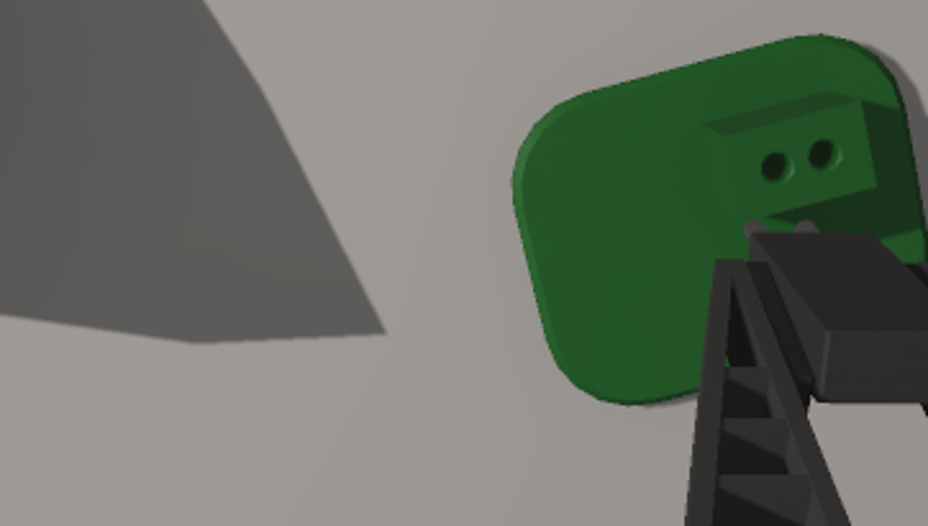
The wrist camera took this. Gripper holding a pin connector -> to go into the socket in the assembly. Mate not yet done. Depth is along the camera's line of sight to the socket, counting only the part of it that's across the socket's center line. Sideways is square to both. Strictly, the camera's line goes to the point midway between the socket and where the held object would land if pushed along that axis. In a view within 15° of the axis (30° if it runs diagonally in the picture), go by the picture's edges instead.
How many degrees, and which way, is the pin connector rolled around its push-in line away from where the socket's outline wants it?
15° clockwise.

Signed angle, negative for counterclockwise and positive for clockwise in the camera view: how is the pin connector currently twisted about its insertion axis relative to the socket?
15°

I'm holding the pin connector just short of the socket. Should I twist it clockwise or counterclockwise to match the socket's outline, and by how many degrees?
Counterclockwise, 15 degrees.

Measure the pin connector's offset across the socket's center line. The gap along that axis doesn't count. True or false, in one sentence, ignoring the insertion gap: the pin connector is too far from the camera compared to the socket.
False, it is not too far from the camera.

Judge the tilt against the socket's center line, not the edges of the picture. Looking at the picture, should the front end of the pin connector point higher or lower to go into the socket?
lower

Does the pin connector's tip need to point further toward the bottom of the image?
Yes

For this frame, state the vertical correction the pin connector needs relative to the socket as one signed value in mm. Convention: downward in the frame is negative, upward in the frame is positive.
+7.0 mm

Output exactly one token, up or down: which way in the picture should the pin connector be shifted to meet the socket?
up
